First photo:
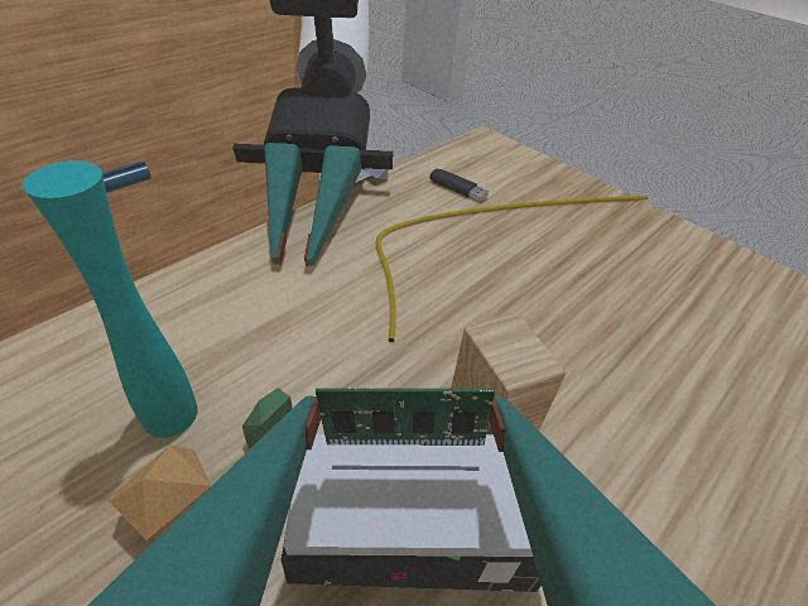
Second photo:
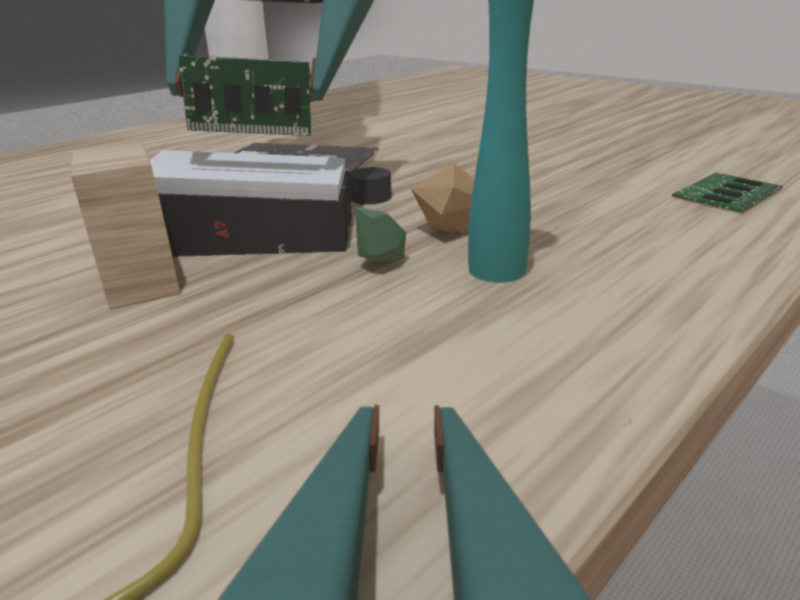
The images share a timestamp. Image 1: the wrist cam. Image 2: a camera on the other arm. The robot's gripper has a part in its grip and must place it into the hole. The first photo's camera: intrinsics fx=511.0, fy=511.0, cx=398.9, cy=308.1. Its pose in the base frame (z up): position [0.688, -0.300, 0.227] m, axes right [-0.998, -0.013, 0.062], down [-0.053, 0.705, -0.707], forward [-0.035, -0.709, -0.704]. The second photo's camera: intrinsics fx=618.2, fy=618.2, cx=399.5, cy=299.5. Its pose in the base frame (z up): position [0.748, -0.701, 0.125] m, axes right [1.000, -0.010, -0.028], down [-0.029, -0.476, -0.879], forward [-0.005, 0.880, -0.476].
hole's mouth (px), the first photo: (405, 468)
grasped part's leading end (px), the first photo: (405, 443)
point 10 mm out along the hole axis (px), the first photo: (405, 455)
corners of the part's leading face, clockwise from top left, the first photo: (329, 441), (481, 442), (481, 445), (329, 445)
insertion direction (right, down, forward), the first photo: [0.01, 0.71, 0.70]
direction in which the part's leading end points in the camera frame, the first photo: [0.01, 0.71, 0.70]
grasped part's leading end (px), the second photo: (249, 132)
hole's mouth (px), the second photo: (252, 171)
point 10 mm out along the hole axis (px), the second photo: (250, 151)
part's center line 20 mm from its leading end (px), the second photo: (246, 89)
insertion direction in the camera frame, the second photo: [-0.05, 0.88, 0.47]
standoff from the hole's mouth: 18.8 mm
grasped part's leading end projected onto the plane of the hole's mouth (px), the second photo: (252, 171)
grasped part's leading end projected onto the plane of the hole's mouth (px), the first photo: (405, 468)
